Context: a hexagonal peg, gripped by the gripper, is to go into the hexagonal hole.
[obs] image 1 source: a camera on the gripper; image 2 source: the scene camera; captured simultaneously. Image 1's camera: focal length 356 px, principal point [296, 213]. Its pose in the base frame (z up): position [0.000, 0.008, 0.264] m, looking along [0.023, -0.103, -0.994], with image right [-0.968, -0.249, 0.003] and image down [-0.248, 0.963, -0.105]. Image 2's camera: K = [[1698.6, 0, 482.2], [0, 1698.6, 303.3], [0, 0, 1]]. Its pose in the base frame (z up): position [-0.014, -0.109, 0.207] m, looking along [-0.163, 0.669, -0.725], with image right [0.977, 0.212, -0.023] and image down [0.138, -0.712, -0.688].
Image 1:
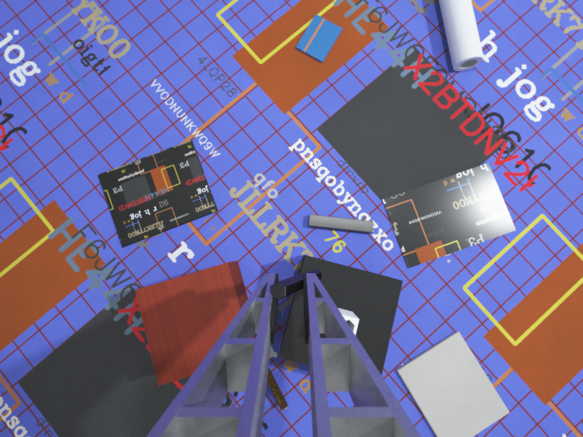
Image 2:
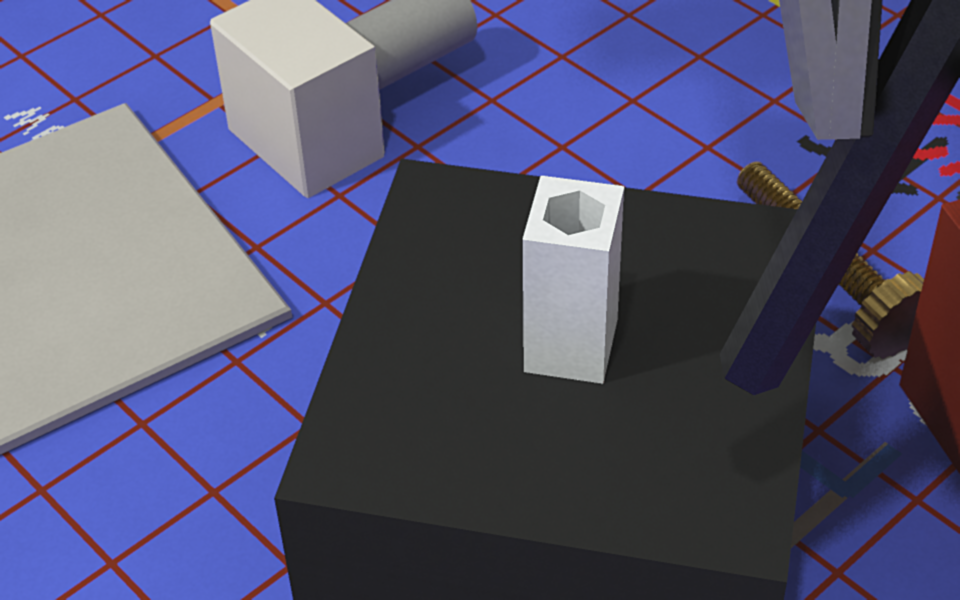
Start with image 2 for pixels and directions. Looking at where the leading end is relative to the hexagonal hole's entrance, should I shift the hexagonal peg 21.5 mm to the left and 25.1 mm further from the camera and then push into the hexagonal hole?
No. Swing the hexagonal peg's rear end 17 deg to the left and 5 deg nearer to the camera, pivoting on its leading end. Roll it 14 deg clockwise, as seen from its rear end. Then make that move, and slide it straight in.
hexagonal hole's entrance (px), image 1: [347, 327]
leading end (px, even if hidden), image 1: [316, 275]
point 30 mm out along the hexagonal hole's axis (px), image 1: [356, 340]
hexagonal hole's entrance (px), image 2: [574, 212]
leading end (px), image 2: [747, 373]
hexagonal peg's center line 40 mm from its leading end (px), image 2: [903, 95]
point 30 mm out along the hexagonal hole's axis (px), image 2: [578, 15]
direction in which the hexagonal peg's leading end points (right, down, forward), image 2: [-0.27, 0.69, 0.67]
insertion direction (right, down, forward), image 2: [0.02, 0.69, 0.73]
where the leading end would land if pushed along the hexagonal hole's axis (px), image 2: [746, 379]
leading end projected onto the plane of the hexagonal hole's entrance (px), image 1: [316, 275]
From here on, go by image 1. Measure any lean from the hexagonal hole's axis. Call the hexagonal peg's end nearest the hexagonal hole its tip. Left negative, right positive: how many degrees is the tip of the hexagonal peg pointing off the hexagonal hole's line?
17°
